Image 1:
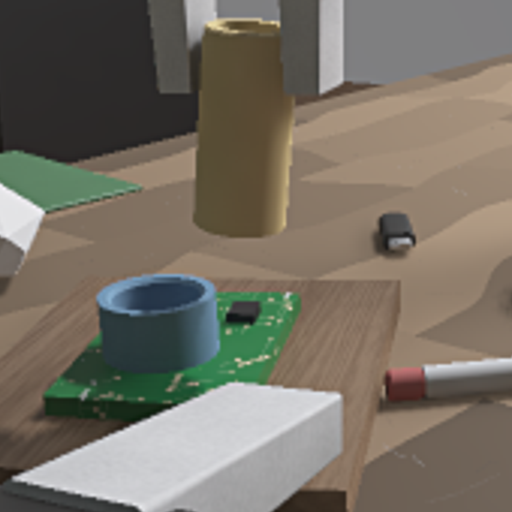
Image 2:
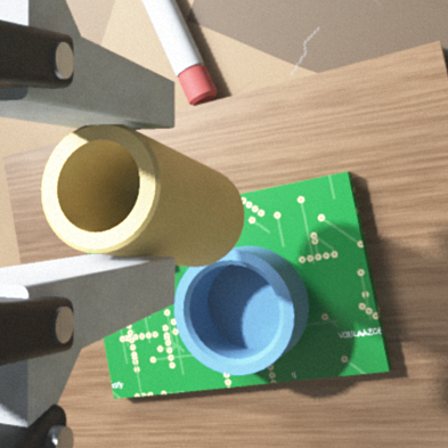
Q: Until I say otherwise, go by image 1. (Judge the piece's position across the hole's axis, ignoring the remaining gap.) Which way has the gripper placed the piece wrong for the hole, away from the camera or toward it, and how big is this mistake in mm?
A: Toward the camera, 9 mm.

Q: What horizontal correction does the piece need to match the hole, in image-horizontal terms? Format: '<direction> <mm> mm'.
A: left 22 mm

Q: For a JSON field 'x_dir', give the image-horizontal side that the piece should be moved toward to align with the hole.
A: left

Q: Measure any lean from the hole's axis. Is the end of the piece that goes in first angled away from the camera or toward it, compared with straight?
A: away

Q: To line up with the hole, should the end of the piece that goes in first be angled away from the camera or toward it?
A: toward

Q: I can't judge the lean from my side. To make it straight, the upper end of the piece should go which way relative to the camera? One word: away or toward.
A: away

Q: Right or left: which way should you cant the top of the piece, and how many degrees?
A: Left, 7 degrees

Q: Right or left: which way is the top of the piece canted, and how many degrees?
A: Right, 7 degrees

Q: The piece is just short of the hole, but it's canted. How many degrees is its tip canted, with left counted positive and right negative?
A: +7°
